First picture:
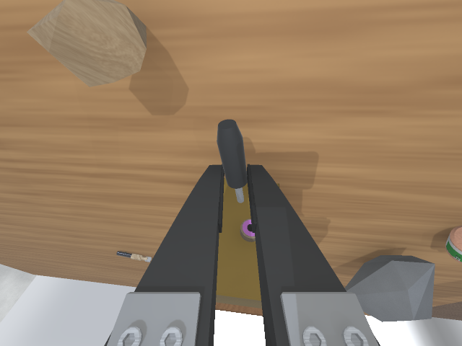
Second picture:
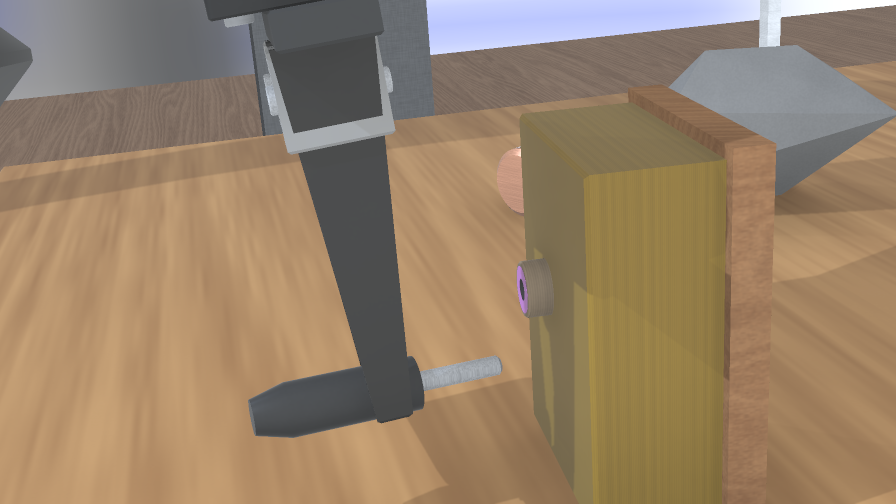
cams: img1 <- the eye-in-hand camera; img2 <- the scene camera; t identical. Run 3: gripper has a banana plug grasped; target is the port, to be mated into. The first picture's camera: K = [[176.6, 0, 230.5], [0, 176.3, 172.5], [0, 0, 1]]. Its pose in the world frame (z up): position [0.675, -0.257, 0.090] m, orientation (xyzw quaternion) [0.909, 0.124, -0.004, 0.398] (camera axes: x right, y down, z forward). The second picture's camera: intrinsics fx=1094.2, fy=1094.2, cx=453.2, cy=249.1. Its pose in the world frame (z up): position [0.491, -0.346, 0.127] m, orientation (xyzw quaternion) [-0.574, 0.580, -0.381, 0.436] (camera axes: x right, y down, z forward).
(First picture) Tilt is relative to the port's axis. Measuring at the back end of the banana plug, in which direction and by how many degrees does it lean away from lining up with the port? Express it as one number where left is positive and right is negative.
+9.8°

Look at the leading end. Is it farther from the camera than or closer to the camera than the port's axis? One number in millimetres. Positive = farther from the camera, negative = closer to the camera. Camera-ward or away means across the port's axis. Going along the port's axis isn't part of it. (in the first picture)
12.1
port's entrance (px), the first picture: [251, 227]
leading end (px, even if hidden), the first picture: [240, 200]
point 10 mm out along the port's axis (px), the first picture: [253, 219]
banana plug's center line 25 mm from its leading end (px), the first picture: [235, 171]
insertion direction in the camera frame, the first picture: [-0.03, 0.68, 0.73]
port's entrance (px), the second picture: [522, 289]
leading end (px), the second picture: [500, 364]
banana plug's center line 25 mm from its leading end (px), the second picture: [382, 389]
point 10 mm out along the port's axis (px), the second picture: [474, 295]
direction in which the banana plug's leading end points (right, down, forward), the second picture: [0.94, -0.17, 0.29]
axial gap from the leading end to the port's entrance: 6.9 mm
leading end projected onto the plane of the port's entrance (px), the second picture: [532, 360]
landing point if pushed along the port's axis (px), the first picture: [240, 207]

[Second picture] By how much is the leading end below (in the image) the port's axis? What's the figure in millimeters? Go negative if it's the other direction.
14.6

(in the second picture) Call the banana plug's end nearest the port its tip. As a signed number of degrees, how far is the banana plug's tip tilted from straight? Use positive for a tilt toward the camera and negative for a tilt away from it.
-9.0°
